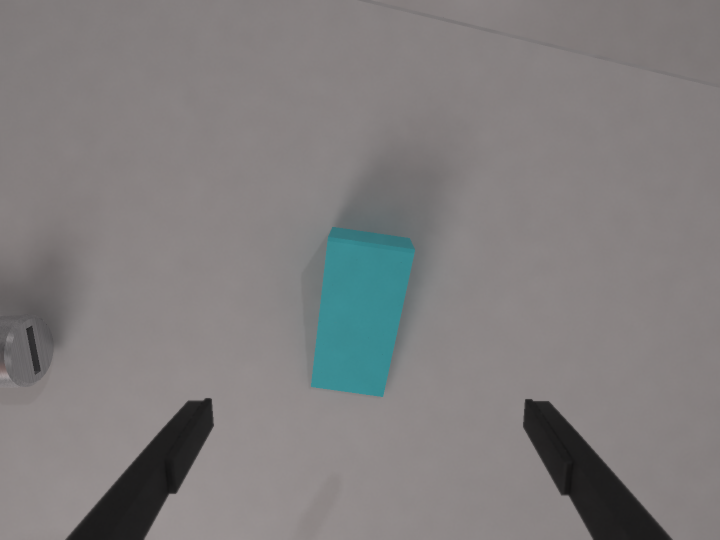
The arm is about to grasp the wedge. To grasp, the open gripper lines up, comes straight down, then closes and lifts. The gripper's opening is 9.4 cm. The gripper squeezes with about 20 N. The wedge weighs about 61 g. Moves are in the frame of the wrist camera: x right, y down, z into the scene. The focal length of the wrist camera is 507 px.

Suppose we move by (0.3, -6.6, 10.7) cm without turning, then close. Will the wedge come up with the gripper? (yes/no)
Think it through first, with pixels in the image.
Open fingertips: (278, 225) and (462, 224)
Their height above the table: 0.9 cm
Way in: clear.
The fingers overlap it by 2.2 cm from their tips.
They only catch its edge, so the first finger pushes it aside.
Answer: no

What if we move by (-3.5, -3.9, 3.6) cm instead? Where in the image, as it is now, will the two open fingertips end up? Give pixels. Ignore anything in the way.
(148, 282) and (398, 281)

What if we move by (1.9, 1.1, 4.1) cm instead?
(293, 412) and (538, 412)

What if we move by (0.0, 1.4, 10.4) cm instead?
(272, 382) and (457, 382)
